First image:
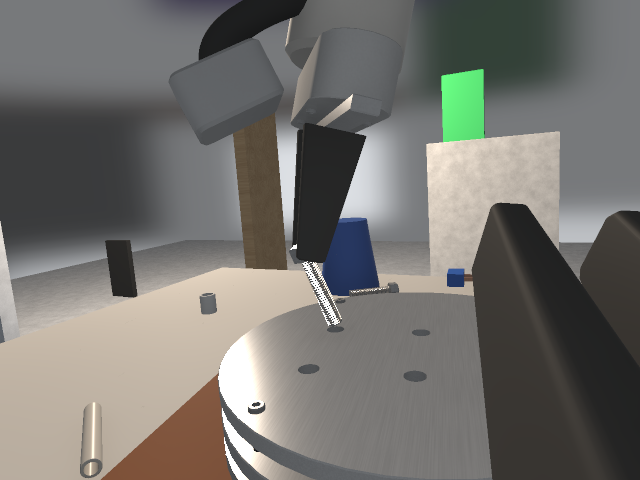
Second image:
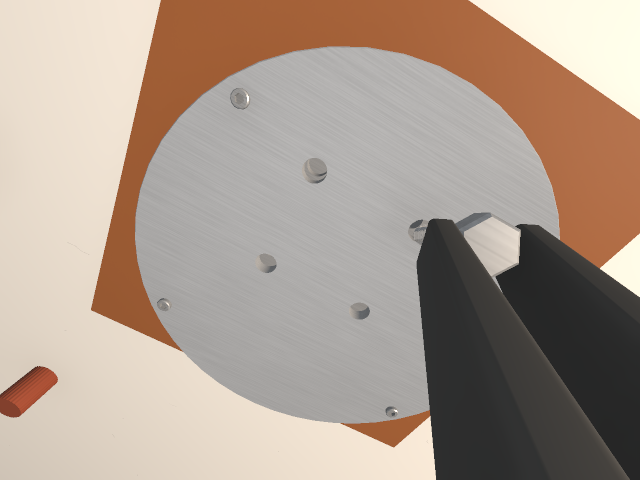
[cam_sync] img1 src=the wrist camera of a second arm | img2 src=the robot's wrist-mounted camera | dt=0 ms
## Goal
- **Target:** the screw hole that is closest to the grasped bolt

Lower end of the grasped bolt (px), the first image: [335, 322]
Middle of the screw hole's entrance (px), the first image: [335, 329]
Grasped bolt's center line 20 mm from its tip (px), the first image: [320, 289]
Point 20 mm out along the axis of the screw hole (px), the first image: [333, 292]
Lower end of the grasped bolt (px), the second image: [423, 235]
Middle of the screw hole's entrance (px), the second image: [420, 231]
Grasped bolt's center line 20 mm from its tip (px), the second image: [443, 238]
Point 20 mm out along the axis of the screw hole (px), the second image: [435, 253]
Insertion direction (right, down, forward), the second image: [0.09, -0.39, 0.92]
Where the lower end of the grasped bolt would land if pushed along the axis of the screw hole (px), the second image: [421, 231]
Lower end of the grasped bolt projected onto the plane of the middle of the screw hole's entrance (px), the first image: [335, 329]

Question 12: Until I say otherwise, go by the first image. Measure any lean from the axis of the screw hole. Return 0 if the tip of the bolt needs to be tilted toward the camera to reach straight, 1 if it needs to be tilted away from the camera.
0

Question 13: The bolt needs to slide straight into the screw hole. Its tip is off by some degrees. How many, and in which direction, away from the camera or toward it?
4 degrees, away from the camera.

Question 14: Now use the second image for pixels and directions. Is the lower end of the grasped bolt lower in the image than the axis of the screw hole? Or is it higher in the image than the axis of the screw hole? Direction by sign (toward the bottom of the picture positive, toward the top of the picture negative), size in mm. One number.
0.2
